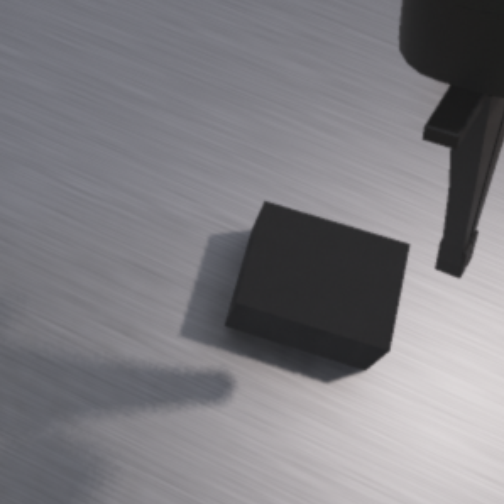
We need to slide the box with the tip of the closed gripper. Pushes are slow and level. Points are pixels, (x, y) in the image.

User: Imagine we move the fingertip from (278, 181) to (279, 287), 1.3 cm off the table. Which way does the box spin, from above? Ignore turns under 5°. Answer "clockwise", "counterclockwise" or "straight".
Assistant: counterclockwise
